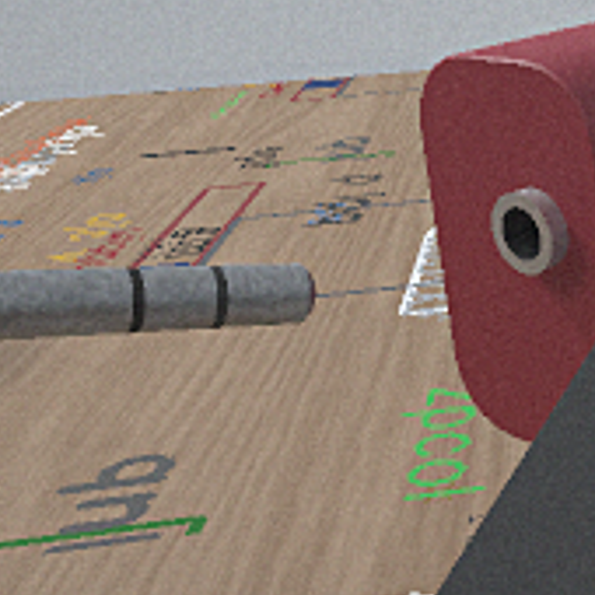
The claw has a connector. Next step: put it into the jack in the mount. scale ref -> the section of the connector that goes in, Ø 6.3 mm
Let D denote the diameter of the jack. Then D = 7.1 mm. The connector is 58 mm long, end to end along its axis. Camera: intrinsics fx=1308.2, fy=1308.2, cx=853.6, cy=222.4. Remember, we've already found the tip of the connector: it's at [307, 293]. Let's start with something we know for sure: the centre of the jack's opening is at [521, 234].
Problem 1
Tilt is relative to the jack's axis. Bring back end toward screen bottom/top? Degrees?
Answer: Toward screen bottom, 18°

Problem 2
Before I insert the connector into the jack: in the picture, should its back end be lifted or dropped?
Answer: Dropped

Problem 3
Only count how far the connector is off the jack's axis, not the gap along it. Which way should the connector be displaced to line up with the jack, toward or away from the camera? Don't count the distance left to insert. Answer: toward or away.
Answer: away

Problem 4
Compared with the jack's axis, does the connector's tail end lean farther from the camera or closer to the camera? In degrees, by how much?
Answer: farther, 7 degrees

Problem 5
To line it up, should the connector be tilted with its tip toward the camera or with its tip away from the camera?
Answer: Tilt it 7° with its tip away from the camera.

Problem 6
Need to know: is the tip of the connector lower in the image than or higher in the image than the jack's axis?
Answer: higher

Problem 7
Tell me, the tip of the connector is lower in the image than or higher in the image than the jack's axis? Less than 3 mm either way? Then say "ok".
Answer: ok

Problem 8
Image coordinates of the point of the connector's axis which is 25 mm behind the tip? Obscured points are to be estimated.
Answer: [33, 304]

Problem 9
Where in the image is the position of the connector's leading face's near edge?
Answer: [315, 289]

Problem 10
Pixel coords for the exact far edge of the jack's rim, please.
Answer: [504, 240]

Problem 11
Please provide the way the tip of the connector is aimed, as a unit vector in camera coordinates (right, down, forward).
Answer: [0.72, 0.00, 0.69]

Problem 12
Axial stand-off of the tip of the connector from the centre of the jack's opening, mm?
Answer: 30.6 mm

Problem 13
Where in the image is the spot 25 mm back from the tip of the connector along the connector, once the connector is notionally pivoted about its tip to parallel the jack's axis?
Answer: [65, 383]

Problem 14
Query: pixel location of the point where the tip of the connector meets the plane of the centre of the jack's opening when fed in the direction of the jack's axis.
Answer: [524, 212]

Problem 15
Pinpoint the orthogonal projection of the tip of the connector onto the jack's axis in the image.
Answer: [306, 317]
